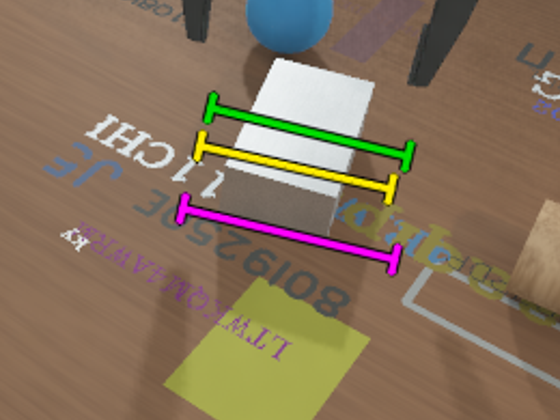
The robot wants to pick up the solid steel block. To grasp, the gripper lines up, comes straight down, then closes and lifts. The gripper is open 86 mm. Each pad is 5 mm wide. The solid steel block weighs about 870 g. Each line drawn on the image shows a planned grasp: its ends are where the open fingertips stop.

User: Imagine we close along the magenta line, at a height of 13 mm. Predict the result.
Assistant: The fingers miss it, and close on air.
